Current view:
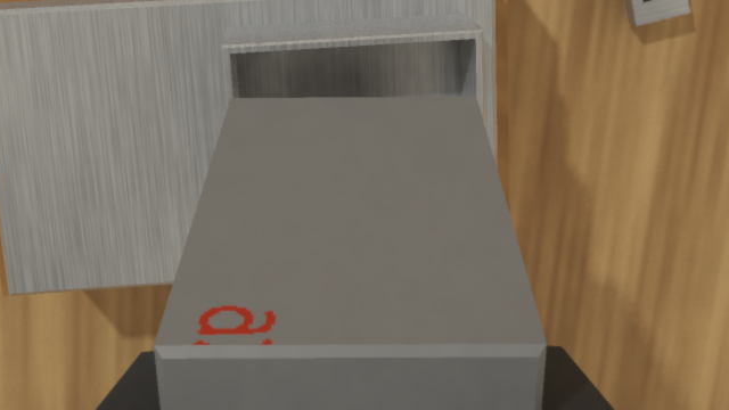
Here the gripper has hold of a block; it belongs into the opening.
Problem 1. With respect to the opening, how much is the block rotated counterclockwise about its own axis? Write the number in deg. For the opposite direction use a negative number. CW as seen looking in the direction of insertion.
-1.9
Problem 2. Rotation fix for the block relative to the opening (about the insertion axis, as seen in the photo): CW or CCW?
CCW
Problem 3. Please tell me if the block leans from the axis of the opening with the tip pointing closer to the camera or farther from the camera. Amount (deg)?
Closer, 7.8°
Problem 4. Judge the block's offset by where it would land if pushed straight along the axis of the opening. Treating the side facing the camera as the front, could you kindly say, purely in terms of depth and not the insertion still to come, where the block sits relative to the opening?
Behind it
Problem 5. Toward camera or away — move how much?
2 mm toward the camera.
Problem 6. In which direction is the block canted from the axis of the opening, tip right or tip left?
Right
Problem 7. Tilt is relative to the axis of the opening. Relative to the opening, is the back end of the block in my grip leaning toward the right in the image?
No
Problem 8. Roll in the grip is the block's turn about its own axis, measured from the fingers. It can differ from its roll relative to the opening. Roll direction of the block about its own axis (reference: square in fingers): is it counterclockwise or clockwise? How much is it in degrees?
Counterclockwise, 0.1°
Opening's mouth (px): [359, 163]
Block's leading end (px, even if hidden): [354, 202]
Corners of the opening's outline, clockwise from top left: [229, 53], [475, 38], [480, 265], [248, 282]
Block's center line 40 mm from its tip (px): [352, 381]
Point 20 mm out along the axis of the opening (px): [370, 208]
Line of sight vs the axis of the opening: 18.7°
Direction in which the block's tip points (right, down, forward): [0.00, -0.38, 0.93]
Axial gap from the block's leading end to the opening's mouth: 12 mm
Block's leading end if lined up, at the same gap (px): [365, 188]
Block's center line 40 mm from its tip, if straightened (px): [380, 332]
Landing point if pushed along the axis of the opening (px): [349, 176]
